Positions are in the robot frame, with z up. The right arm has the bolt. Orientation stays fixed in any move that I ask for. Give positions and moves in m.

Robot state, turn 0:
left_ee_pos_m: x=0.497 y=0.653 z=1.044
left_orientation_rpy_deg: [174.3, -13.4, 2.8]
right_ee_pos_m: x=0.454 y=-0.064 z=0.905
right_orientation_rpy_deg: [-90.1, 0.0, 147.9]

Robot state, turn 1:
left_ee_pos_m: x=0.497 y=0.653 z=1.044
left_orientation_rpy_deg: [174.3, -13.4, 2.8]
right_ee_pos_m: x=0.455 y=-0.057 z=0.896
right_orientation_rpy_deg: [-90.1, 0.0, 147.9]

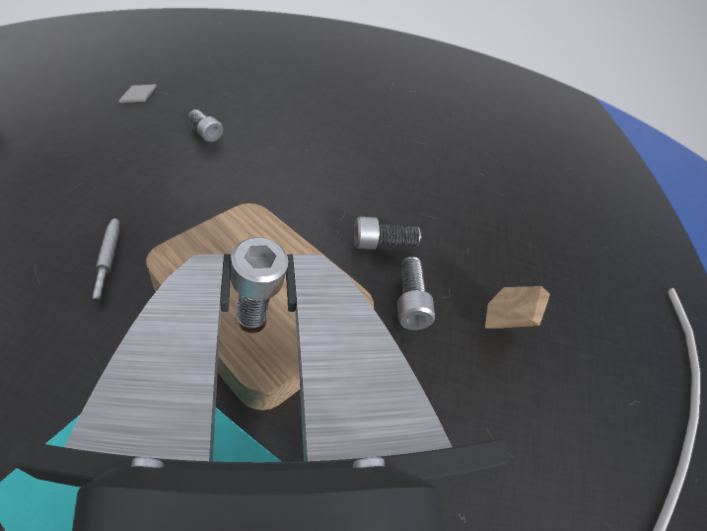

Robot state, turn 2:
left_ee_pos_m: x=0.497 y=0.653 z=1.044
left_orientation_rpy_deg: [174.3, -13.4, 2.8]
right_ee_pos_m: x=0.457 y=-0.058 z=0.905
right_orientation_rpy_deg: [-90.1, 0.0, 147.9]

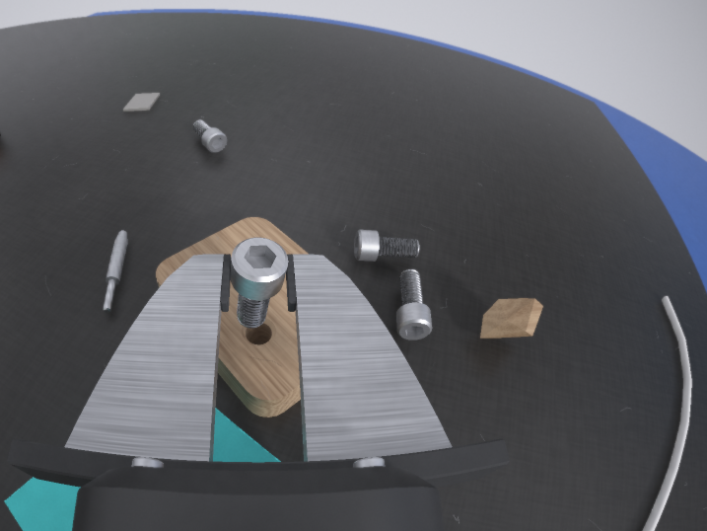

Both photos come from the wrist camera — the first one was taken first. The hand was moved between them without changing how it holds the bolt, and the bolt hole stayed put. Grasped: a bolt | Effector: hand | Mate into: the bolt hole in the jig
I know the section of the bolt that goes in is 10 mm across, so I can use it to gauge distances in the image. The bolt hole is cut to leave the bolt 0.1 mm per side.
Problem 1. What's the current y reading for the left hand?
0.653

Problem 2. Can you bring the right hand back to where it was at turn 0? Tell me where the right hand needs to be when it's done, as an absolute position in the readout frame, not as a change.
x=0.454 y=-0.064 z=0.905
